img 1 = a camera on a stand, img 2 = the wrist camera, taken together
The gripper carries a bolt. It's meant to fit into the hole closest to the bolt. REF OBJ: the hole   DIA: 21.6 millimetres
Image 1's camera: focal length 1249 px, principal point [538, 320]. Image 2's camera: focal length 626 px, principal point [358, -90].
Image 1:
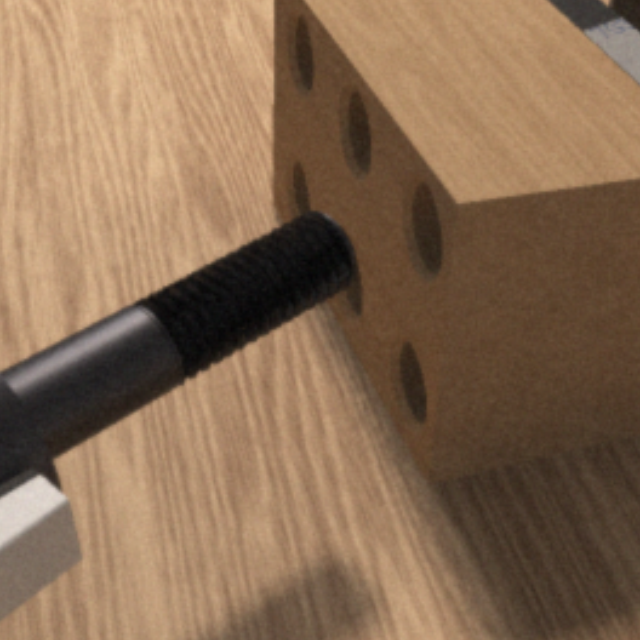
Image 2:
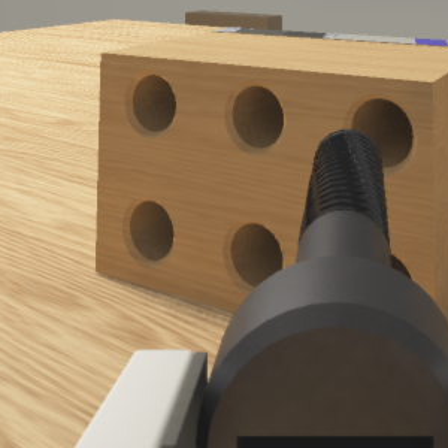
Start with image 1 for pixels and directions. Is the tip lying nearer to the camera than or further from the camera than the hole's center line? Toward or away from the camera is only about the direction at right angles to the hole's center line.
Further
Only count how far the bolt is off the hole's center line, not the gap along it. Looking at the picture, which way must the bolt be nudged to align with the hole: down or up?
Up
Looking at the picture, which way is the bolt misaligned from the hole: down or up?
Down
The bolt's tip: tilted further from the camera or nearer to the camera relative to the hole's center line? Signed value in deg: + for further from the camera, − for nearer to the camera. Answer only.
18
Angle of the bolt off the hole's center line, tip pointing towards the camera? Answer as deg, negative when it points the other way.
-18
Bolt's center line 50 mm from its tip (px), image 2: [343, 259]
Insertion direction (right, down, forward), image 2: [0.42, 0.06, 0.91]
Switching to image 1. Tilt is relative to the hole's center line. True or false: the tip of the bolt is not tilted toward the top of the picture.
False
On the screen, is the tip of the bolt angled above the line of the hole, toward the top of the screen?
Yes
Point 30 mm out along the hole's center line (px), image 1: [296, 247]
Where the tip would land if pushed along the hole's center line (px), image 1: [419, 235]
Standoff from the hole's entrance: 22.0 mm
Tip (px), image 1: [329, 248]
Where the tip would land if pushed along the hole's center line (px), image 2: [377, 140]
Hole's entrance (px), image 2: [379, 134]
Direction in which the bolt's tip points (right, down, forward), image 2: [0.00, 0.00, 1.00]
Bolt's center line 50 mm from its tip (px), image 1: [147, 349]
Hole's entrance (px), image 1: [421, 228]
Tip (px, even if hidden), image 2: [347, 162]
